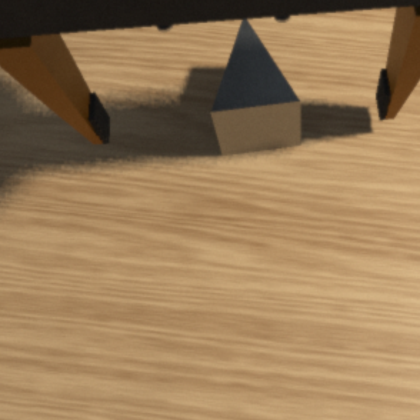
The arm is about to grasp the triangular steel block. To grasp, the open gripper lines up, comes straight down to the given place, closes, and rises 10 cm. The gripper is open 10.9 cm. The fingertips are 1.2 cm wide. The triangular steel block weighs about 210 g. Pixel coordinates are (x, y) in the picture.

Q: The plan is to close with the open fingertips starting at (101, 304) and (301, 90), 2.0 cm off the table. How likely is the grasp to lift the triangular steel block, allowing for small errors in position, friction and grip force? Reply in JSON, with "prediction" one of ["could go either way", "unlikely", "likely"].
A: {"prediction": "could go either way"}
